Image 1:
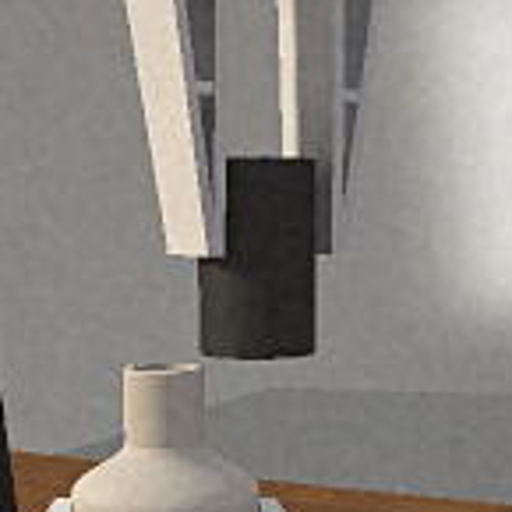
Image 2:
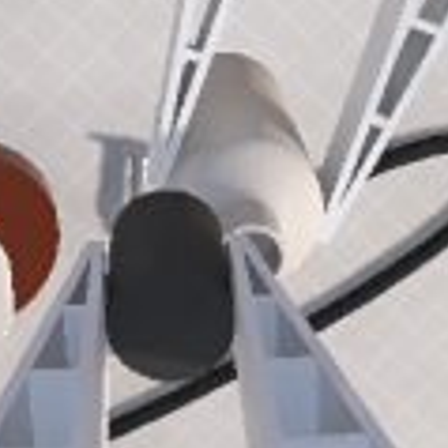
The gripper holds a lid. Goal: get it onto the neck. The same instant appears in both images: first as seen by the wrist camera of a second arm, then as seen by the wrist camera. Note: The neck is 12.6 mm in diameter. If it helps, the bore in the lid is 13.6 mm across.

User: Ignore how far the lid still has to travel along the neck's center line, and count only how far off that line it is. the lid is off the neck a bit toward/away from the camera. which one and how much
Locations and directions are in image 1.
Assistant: away, 1.3 mm

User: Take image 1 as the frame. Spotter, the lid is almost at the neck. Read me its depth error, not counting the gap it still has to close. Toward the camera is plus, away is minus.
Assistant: -1.3 mm
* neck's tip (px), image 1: (163, 367)
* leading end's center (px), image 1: (257, 353)
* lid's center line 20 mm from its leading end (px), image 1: (256, 225)
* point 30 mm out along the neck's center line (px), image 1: (161, 173)
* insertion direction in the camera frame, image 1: [0.01, 1.00, 0.09]
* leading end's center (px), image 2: (166, 240)
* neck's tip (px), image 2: (251, 259)
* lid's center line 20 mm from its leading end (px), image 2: (169, 294)
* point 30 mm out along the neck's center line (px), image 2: (268, 344)
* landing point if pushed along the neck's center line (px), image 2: (166, 236)
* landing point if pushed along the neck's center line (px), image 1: (257, 365)
